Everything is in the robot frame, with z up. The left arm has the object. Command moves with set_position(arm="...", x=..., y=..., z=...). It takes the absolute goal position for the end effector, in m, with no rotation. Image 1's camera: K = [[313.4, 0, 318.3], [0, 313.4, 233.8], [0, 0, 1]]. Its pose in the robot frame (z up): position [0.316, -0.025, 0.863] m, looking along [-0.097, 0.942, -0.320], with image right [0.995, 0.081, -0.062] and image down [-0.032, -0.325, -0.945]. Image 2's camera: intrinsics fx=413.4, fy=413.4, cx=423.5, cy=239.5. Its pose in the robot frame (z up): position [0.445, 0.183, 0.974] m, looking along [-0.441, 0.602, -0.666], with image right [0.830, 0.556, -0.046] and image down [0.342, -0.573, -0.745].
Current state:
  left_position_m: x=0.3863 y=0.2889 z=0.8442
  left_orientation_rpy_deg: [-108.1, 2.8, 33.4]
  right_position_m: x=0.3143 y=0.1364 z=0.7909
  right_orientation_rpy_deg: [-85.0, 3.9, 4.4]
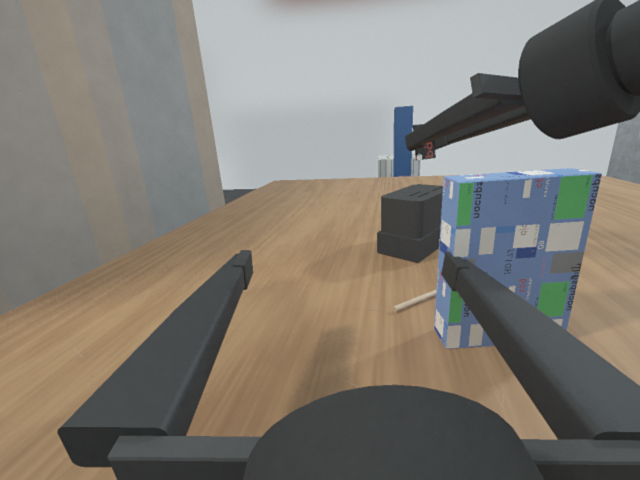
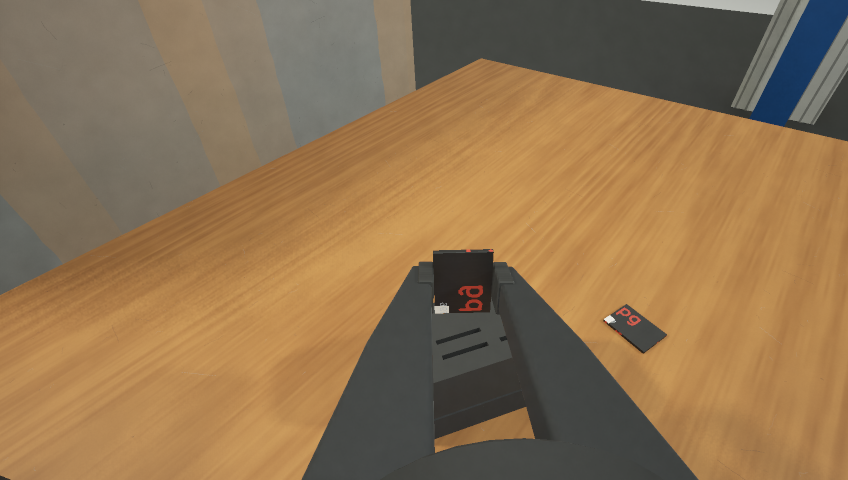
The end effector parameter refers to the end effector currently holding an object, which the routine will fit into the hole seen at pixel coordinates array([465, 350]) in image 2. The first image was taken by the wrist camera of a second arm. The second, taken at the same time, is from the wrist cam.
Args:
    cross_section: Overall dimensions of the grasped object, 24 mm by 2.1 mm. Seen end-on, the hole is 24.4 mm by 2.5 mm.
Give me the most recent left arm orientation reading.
[-108.1, 2.8, 33.4]
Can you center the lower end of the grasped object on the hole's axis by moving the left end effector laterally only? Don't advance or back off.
set_position(arm="left", x=0.3867, y=0.2924, z=0.8442)
